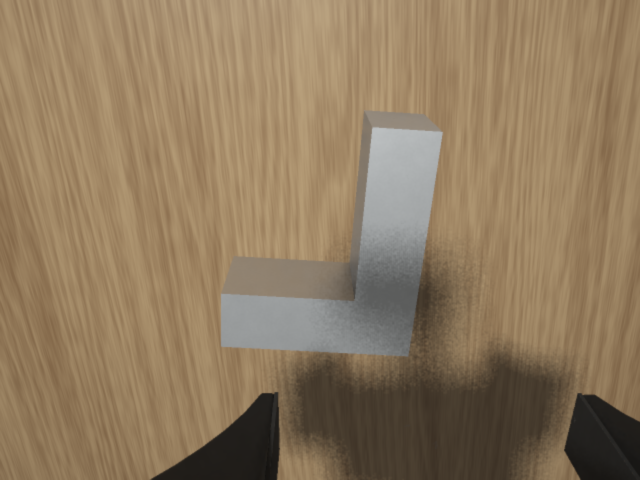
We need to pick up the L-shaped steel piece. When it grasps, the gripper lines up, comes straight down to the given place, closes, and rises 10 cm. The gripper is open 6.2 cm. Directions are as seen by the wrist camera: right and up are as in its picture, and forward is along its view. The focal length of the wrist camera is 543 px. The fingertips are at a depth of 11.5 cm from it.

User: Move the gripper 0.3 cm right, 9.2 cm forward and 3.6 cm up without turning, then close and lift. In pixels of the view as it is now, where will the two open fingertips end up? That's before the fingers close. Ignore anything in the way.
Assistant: (304, 245) and (466, 246)

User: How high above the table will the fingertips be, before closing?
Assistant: 2.2 cm

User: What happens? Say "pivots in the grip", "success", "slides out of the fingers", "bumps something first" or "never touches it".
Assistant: success
